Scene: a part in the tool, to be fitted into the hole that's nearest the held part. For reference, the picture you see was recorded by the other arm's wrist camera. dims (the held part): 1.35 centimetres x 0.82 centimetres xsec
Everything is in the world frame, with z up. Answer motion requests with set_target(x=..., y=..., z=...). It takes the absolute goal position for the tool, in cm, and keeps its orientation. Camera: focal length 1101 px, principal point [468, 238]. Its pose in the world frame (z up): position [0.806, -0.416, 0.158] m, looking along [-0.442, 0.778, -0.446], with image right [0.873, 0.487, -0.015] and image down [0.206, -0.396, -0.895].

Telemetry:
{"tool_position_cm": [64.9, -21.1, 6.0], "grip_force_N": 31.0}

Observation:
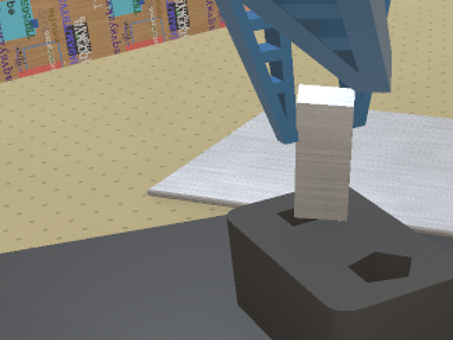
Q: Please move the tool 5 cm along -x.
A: set_target(x=59.9, y=-21.1, z=6.0)
